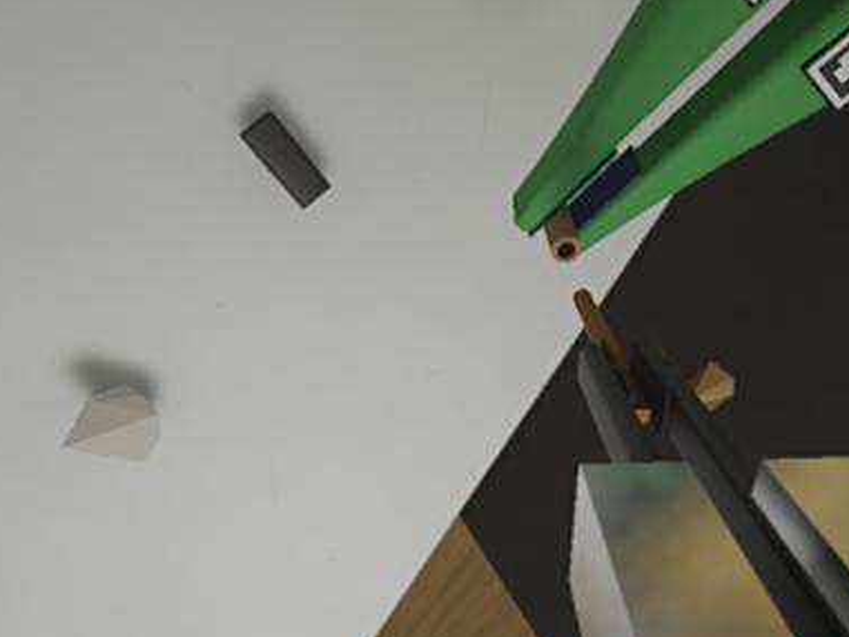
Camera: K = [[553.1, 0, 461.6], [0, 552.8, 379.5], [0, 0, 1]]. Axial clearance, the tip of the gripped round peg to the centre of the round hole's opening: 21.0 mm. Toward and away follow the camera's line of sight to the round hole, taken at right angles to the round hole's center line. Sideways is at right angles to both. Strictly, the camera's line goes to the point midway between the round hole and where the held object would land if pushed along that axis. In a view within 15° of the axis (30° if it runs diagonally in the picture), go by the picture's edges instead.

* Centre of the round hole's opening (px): (566, 250)
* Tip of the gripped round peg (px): (581, 296)
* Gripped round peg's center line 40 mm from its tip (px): (629, 397)
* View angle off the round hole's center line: 35°
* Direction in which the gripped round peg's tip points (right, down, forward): [-0.11, -0.68, 0.73]
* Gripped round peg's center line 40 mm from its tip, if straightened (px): (617, 404)
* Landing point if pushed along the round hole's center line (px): (567, 254)
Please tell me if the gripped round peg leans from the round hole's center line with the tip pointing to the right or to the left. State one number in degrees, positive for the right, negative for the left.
-4
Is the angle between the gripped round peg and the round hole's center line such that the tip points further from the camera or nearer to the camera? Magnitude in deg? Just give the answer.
Further, 1°
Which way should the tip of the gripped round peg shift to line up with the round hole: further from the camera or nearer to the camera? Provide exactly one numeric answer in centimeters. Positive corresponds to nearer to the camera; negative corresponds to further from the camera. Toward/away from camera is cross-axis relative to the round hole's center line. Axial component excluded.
0.13
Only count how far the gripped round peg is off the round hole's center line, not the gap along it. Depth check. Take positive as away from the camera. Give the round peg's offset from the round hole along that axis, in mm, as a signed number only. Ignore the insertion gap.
+1.3
